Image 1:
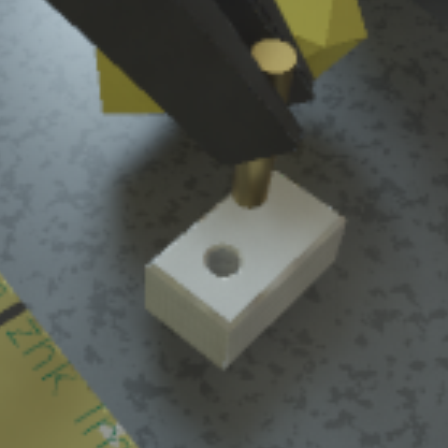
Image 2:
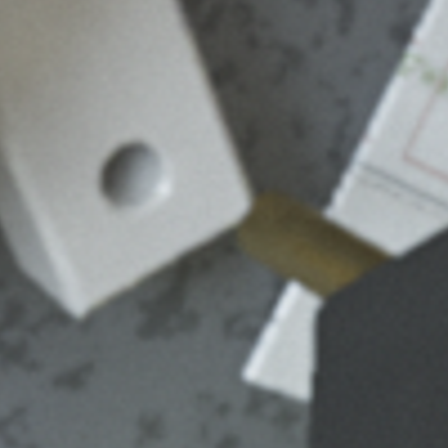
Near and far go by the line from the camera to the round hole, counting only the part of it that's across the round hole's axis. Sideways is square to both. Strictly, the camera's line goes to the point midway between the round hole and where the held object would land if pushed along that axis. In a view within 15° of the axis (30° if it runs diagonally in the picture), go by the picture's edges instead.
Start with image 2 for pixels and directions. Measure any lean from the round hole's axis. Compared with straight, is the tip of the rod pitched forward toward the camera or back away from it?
The tip is pitched forward toward the camera.
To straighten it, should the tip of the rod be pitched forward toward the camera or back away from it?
The tip should be pitched back away from the camera.
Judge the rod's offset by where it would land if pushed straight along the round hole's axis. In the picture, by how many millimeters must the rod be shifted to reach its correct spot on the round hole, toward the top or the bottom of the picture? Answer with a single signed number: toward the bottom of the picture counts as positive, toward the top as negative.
+3.3 mm
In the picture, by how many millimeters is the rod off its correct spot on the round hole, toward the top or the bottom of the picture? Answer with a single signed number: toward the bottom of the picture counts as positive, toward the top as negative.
-3.3 mm
